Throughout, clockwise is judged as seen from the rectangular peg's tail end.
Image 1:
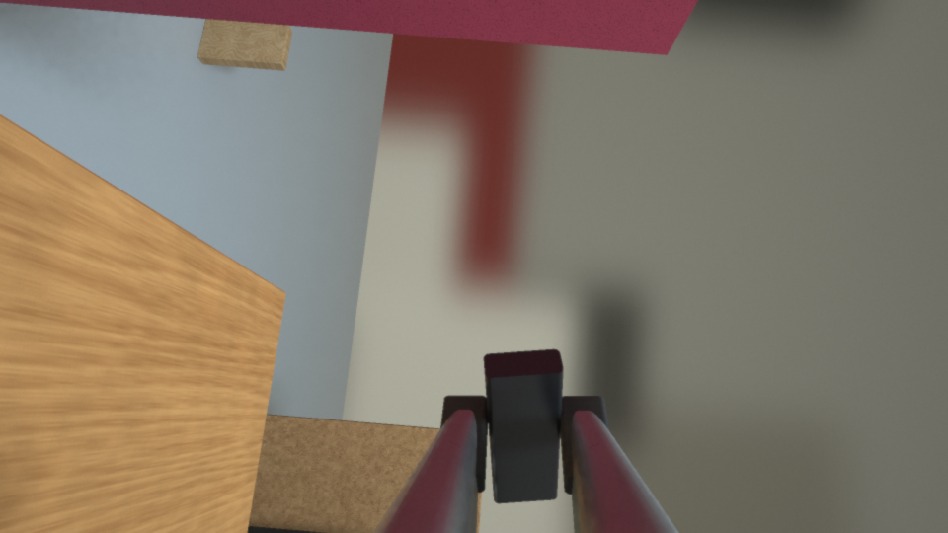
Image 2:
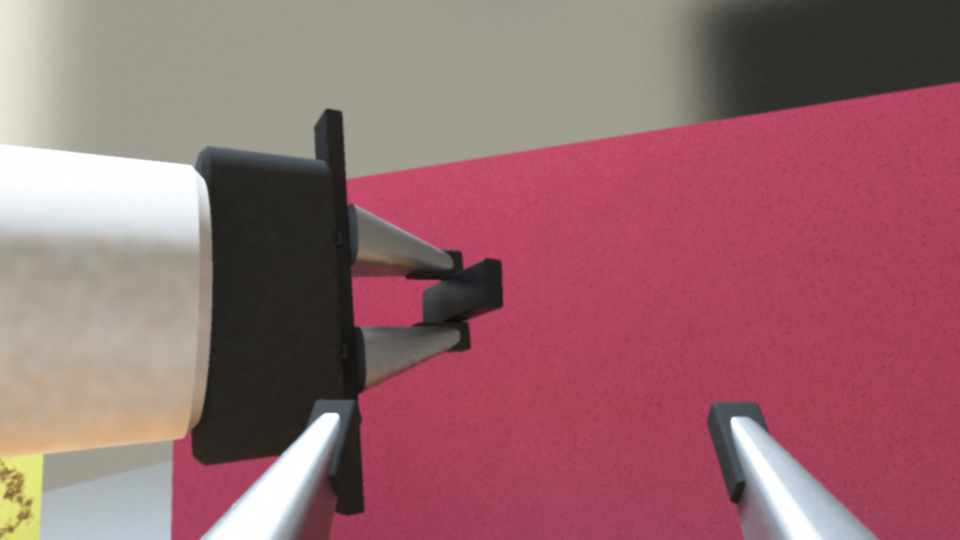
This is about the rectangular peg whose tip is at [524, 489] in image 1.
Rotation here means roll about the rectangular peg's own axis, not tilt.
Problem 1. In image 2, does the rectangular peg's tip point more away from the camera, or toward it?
toward

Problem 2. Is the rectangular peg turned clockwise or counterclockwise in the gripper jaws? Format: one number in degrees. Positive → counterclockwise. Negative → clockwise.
+5

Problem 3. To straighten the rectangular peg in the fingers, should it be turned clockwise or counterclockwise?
clockwise
